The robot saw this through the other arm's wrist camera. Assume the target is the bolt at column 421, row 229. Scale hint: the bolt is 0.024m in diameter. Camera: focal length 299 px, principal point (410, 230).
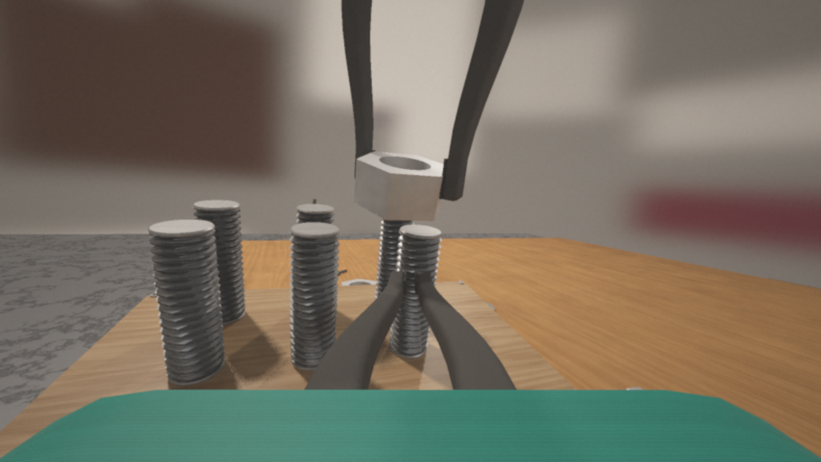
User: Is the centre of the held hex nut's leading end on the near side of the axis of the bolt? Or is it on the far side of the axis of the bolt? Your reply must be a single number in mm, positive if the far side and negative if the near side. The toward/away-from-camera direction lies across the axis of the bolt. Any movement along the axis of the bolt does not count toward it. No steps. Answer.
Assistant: -12.7

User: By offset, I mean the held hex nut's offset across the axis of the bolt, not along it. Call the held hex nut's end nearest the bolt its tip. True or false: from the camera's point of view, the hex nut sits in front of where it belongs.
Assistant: True

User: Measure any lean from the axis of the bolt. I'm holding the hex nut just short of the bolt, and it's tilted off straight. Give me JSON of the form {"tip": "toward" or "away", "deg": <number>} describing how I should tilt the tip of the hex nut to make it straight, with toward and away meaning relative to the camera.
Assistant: {"tip": "toward", "deg": 10}

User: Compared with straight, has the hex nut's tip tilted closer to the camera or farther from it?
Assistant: Farther from the camera.

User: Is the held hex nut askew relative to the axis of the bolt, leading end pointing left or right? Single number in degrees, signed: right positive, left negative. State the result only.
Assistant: -3

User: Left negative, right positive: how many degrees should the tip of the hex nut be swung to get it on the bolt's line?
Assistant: 3°

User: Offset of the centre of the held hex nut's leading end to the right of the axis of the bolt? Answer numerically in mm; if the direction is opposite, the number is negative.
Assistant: -12.3

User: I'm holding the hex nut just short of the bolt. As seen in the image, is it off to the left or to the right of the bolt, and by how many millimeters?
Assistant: To the left, 12.3 mm
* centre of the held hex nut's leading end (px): (399, 204)
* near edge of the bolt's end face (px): (421, 235)
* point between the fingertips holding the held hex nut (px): (402, 190)
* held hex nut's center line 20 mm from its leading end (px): (405, 163)
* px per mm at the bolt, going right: 1.8
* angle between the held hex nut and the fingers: 10 degrees
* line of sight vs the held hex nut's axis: 70 degrees
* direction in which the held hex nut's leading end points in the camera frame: [-0.14, 0.89, 0.43]
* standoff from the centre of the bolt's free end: 15.2 mm
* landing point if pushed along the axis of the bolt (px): (396, 233)
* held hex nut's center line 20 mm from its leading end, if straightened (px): (403, 162)
